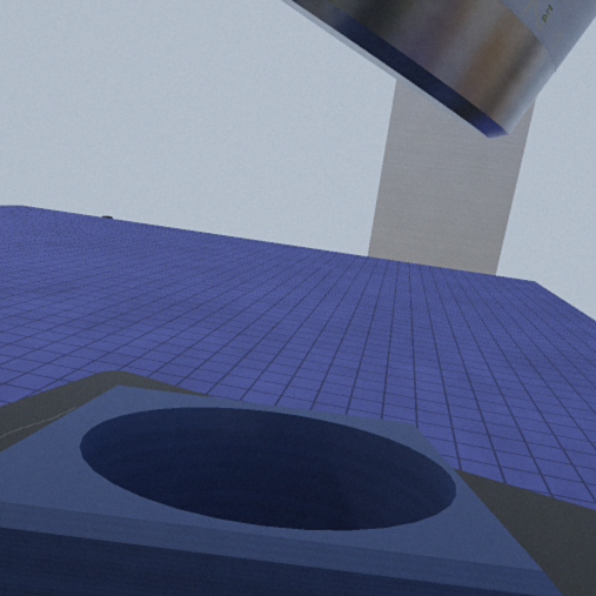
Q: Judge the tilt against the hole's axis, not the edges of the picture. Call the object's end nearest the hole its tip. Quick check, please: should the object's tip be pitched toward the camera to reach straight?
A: Yes

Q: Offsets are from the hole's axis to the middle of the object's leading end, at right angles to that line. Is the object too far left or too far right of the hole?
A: right

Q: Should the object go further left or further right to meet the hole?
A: left

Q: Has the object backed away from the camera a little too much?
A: No

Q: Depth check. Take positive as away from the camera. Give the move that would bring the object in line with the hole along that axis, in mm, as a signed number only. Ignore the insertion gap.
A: +2.0

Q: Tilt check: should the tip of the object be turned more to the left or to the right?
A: right

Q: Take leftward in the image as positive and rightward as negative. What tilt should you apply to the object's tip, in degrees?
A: -24.2°
